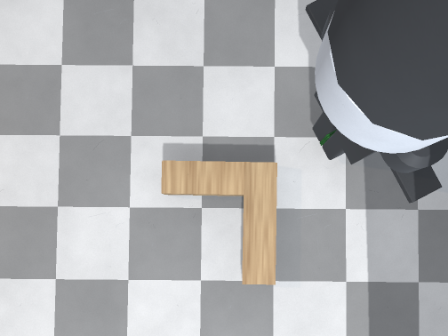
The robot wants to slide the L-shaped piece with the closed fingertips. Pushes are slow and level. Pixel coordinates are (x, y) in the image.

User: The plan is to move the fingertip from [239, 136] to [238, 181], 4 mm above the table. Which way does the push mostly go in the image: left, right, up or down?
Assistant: down

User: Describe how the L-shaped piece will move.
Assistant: It slides along with almost no turn.
